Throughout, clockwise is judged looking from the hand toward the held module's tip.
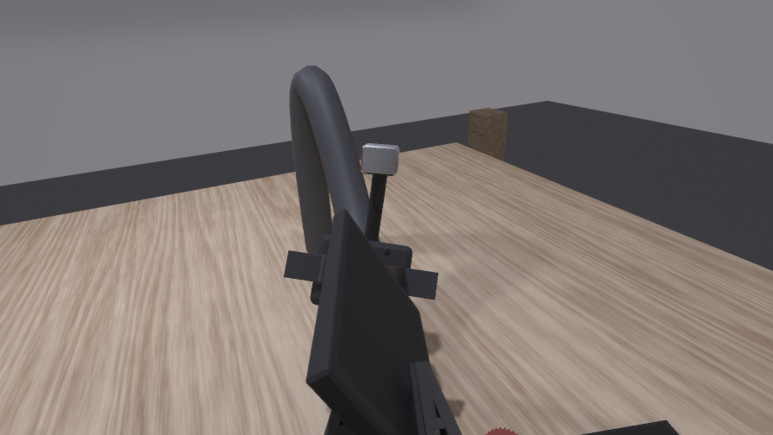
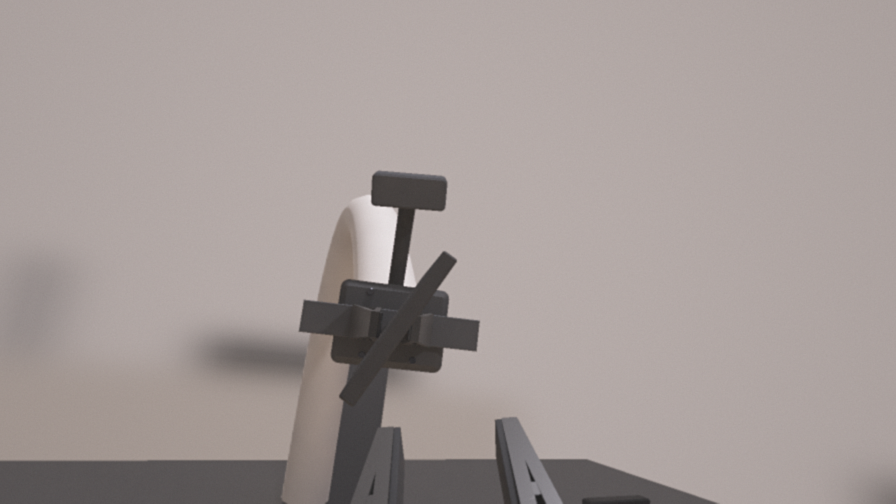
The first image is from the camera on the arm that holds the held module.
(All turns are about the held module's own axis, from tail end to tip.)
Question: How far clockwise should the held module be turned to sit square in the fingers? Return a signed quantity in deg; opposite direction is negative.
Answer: 28.7
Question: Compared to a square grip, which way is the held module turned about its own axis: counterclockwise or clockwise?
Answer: Counterclockwise
